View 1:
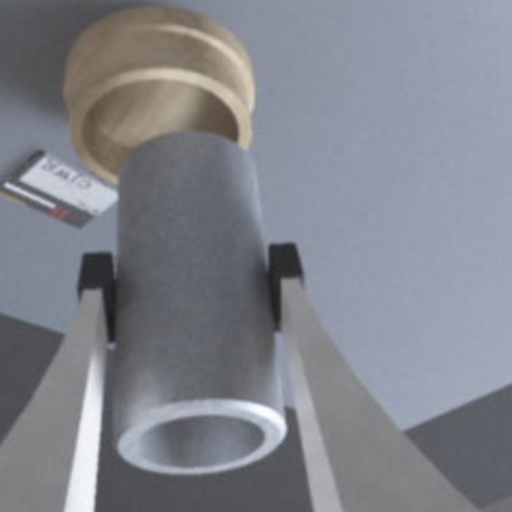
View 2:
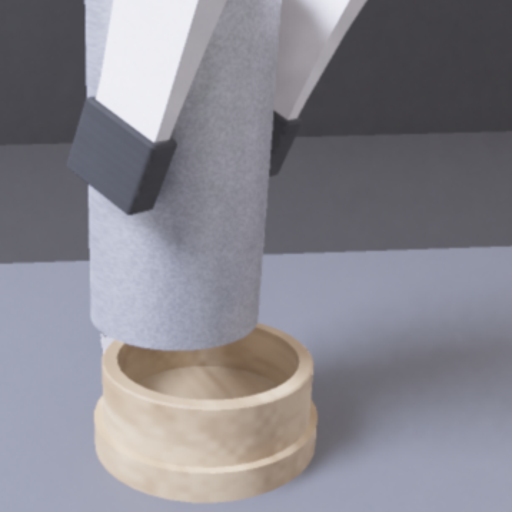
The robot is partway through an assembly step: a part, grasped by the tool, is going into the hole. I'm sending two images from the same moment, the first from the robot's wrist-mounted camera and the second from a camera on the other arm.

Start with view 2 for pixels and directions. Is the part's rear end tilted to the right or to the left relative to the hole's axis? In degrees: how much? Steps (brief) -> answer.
Tip at [175, 314]
30 mm back along its center line: [179, 182]
If it were straight, that would be at [177, 182]
The difference has a component of 2.4 px to the right
At about 4.82 px/mm, that's 2.4 / 4.82 = 0.5 mm
Its rear end leans asin(0.5 / 30) = 1° that way, so its tip points to the left
Answer: Right, 1°
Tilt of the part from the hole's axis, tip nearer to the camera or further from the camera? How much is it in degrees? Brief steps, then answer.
If it were straight, the part would be seen about 67° from end-on
It's seen about 67° from end-on
Its rear end leans 67 - 67 = 0°
Answer: 0°
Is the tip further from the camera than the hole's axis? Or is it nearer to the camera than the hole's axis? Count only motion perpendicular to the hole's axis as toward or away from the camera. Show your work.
View 2: tip at [175, 314], hole at [209, 355]
View 1: tip at [187, 179], hole at [161, 136]
Let g be the gap along the axis, d the offset away from view 2's camera, and s the offset to the right in view 2
s ≈ -7.8 mm
In view 2 it looks 9.2 mm out along the axis: 0.9 g + 0.43 d + 0.01 s = 9.2
In view 1 it looks 6.6 mm across the axis (right is positive): -0.77 d - 0.64 s = 6.6
Solving: g = 11.3 mm, d = -2.1 mm
Answer: Nearer
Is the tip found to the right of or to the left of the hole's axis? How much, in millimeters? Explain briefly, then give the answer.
Tip at [175, 314], hole at [209, 355]
Gap along the axis ≈ 11.4 mm
Pushed straight in, it lands at [175, 359]
Its miss has a component of 33.8 px to the left
Scale that way ≈ 4.35 px/mm
Offset = 33.8 / 4.35 = 7.8 mm
Answer: Left, 7.8 mm
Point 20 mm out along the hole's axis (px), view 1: [163, 193]
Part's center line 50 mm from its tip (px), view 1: [195, 340]
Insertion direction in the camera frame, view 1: [-0.11, -0.81, 0.57]
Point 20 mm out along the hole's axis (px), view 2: [211, 275]
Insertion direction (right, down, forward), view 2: [-0.06, 0.93, 0.36]
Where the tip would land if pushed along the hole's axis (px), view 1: [186, 148]
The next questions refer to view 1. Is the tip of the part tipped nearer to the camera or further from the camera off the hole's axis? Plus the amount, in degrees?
Further, 1°
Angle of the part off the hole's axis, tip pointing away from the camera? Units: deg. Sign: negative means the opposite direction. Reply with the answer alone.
1
